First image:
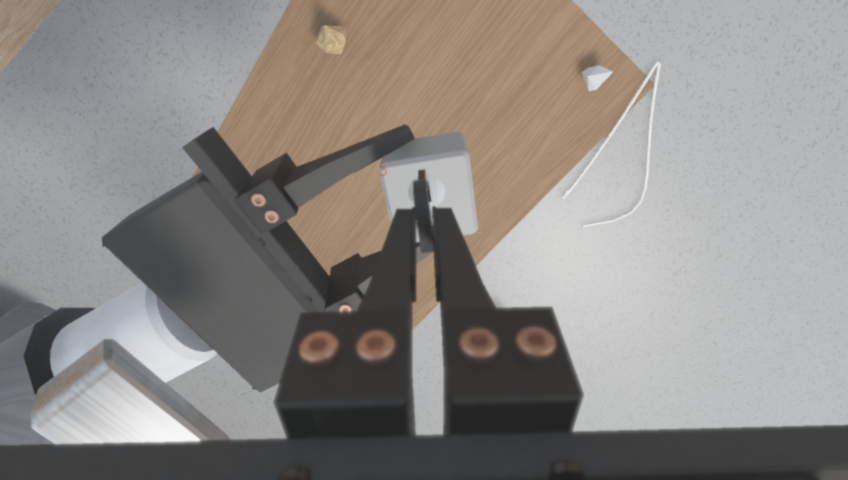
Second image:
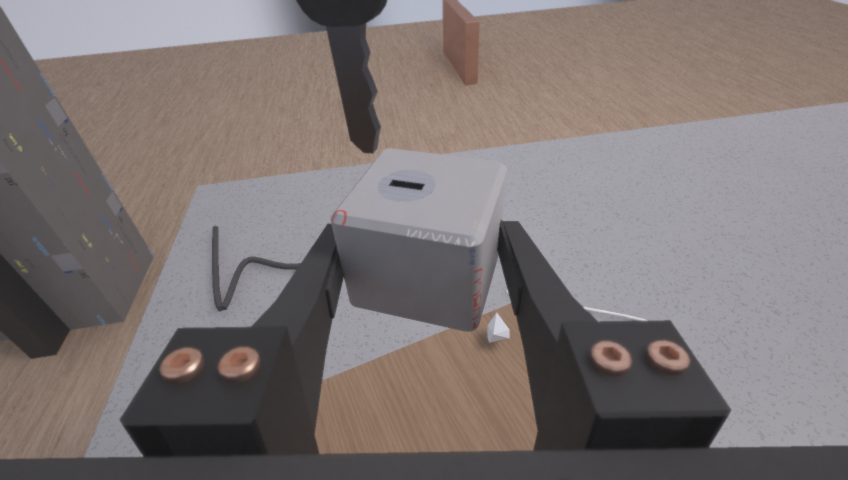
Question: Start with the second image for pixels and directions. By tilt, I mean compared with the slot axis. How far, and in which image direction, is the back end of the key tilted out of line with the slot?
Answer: 2° to the left
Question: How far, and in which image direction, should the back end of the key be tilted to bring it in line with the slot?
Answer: 2° to the right
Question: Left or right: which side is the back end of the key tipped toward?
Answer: Left
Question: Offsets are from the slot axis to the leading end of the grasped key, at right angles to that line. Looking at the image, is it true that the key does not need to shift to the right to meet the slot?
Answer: No
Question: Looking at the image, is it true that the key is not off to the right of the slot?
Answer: Yes
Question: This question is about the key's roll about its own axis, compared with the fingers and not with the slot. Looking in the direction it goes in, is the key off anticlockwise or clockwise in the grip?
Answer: anticlockwise
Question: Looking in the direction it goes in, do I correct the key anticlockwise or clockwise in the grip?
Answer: clockwise
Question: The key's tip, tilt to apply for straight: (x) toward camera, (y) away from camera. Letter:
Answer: y
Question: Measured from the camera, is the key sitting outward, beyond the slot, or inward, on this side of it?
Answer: Outward
